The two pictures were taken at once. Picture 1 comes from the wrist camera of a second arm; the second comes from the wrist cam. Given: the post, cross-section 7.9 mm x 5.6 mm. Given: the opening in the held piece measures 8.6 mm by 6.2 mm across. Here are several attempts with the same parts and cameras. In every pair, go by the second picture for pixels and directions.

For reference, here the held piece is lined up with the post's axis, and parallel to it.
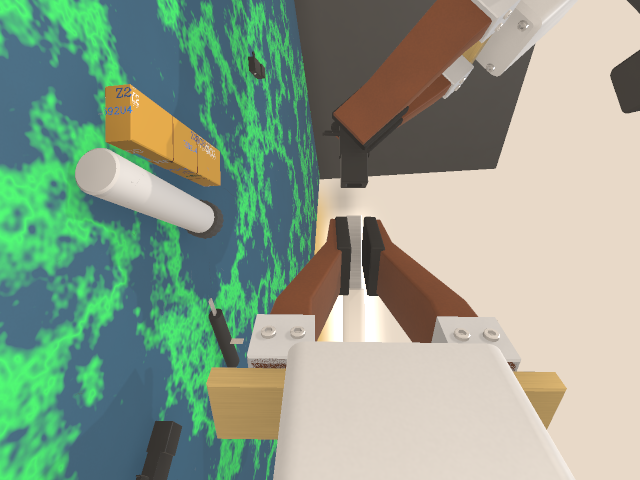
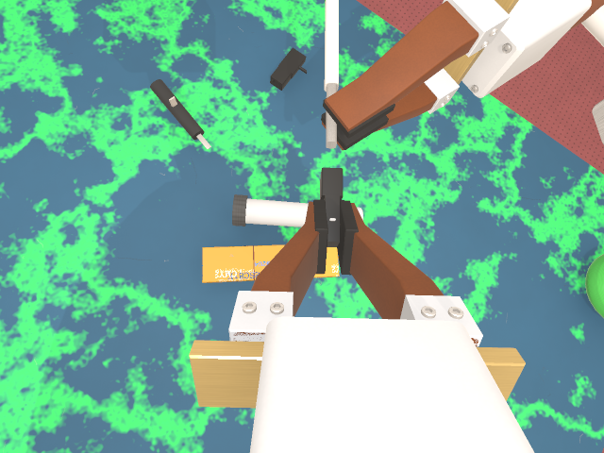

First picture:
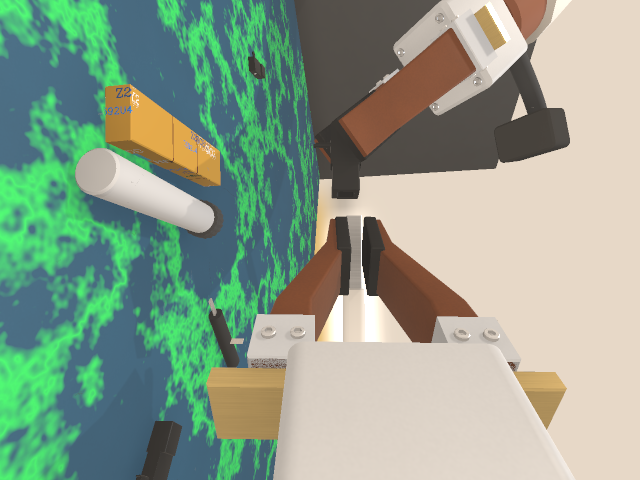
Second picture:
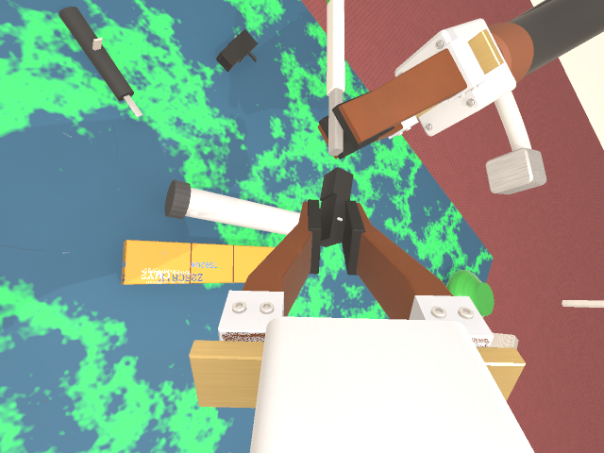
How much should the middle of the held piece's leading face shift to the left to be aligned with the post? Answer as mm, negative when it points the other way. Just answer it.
+1.5

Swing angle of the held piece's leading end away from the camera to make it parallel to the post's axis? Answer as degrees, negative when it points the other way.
-6

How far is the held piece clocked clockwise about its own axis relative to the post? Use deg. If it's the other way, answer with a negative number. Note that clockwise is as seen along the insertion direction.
0

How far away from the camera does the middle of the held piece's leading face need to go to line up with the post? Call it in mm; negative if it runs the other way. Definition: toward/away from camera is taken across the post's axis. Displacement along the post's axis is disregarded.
-6.6

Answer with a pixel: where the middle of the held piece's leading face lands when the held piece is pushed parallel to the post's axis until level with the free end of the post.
x=338, y=157
